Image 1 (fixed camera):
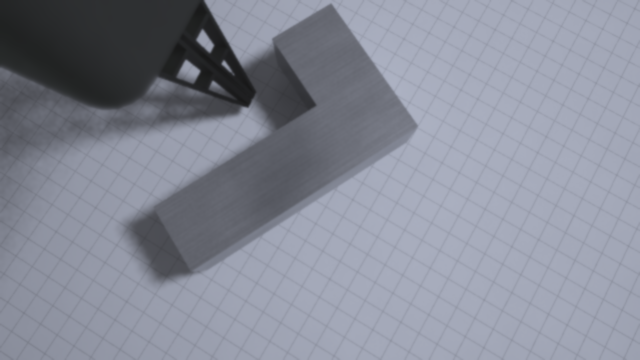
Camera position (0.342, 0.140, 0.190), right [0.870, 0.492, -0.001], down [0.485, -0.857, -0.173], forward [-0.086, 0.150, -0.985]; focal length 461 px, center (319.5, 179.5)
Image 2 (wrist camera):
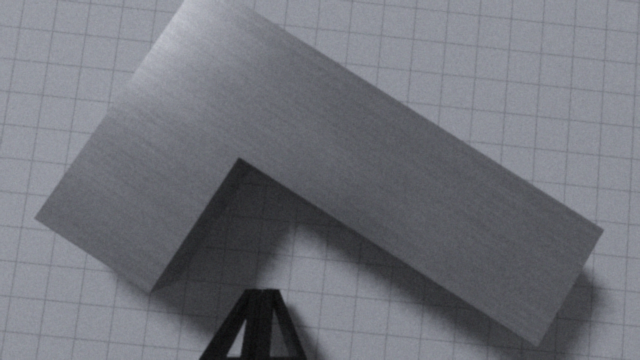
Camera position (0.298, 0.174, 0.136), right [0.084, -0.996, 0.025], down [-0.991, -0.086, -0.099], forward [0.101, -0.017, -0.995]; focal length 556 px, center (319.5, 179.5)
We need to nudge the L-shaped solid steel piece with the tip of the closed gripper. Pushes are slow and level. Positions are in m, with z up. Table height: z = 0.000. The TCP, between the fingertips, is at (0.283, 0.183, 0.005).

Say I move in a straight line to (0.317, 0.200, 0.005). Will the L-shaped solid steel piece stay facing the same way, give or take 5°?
No.

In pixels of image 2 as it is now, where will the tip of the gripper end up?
(203, 144)

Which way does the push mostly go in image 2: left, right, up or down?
up

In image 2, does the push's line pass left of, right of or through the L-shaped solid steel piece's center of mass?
Left of it
